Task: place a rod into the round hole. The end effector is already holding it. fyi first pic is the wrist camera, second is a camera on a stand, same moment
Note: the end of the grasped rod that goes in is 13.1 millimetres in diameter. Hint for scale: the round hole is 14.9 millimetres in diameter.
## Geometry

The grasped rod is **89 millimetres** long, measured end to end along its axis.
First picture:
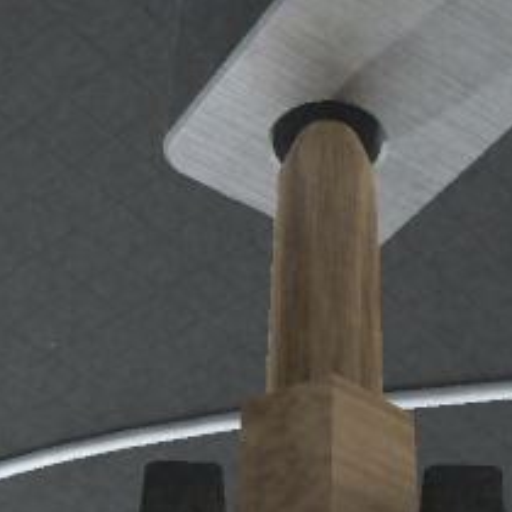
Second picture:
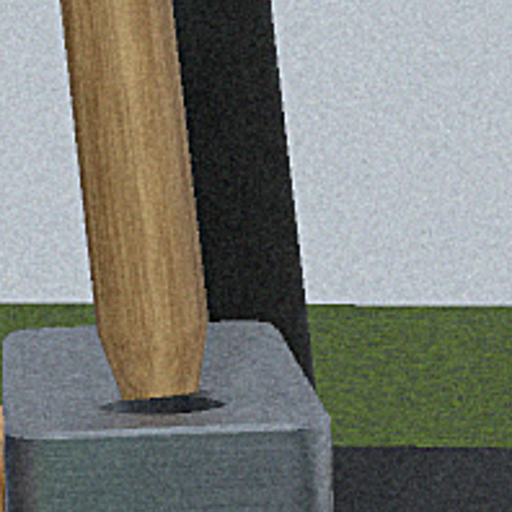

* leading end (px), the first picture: [327, 148]
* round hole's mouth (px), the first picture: [327, 146]
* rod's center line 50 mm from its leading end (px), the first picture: [323, 423]
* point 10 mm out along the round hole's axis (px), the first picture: [326, 201]
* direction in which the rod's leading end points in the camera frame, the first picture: [0.02, -0.76, 0.64]
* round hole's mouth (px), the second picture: [162, 401]
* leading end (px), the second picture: [160, 394]
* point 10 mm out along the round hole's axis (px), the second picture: [160, 315]
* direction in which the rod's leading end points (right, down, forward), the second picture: [0.11, 0.99, -0.08]
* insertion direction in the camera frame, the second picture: [0.03, 1.00, 0.03]
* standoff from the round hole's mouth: 0.7 mm
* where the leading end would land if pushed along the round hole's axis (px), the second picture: [160, 401]
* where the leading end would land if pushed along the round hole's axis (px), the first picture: [327, 144]
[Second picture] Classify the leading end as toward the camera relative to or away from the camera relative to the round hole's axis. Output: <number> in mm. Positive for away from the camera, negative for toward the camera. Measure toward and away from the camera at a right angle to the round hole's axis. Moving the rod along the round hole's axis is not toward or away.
+0.3
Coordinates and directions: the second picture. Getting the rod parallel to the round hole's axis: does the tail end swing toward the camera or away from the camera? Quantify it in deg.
toward, 7°
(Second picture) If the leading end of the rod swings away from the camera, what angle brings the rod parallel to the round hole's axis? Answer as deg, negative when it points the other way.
+7
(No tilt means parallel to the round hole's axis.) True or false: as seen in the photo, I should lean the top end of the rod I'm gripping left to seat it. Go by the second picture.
False
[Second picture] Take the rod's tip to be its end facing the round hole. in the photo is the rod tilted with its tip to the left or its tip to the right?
right
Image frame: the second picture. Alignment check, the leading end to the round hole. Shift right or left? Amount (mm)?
right, 0.2 mm
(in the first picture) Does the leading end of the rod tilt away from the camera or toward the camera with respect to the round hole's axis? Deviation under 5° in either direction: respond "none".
away
